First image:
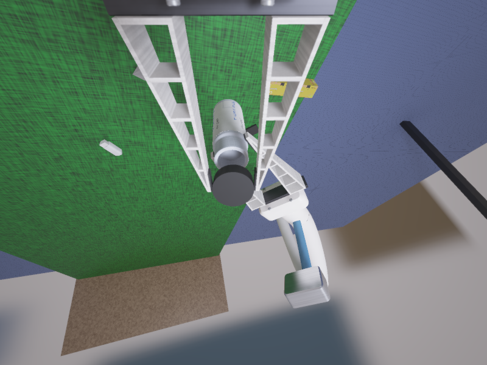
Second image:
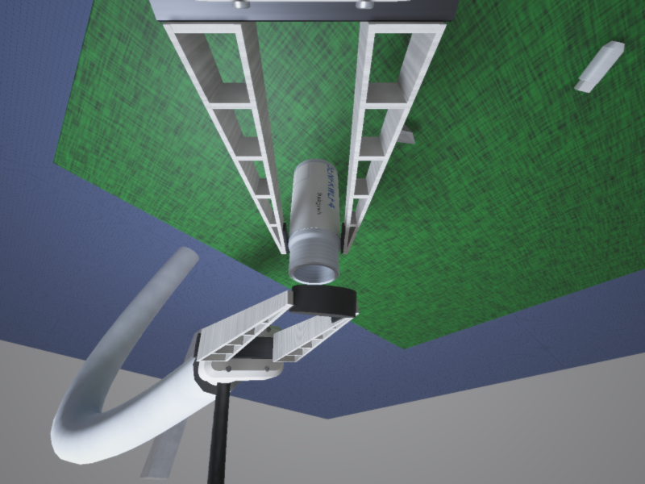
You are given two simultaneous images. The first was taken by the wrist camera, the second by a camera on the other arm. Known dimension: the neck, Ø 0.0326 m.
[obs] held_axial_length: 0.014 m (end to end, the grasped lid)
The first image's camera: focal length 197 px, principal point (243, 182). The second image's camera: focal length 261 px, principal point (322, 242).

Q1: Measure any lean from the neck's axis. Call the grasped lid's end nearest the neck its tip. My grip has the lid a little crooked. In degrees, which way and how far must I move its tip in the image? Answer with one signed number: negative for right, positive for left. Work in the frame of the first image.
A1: 3°
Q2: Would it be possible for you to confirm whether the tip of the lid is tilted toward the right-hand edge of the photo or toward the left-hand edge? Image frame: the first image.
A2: It is tilted toward the right-hand edge.
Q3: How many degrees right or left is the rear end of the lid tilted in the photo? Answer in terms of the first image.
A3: 3° left.
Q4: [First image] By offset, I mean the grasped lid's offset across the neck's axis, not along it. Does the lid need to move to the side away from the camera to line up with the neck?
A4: No
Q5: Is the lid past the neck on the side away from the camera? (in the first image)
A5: Yes
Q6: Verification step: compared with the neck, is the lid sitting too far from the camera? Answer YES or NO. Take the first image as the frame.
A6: YES
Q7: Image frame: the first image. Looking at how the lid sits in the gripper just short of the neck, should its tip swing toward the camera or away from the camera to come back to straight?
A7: Its tip should swing 15° toward the camera.
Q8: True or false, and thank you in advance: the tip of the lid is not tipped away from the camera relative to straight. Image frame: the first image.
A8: False
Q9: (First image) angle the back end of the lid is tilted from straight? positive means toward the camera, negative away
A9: +15°
